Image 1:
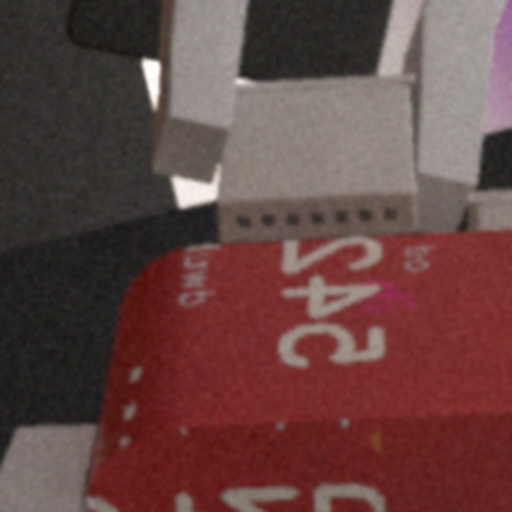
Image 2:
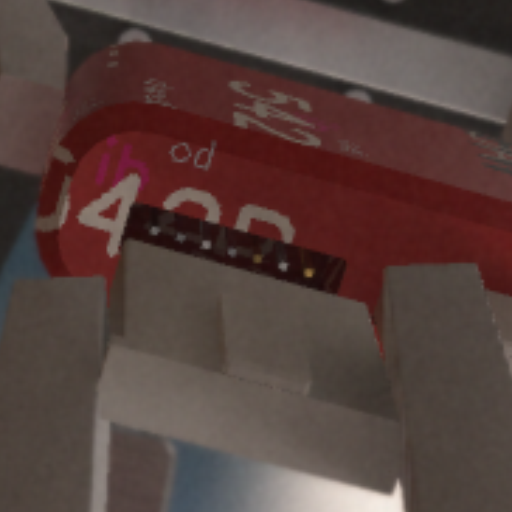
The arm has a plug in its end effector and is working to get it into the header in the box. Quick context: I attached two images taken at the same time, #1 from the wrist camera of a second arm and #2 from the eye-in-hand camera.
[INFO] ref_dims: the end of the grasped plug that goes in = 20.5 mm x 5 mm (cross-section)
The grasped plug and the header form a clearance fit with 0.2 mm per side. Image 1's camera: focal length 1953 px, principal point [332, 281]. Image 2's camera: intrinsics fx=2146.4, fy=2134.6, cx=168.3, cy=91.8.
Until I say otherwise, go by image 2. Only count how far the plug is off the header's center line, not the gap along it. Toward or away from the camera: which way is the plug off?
Toward the camera
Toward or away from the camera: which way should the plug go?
Away from the camera
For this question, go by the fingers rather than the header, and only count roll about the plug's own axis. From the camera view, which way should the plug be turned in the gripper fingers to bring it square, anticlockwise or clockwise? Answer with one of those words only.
anticlockwise
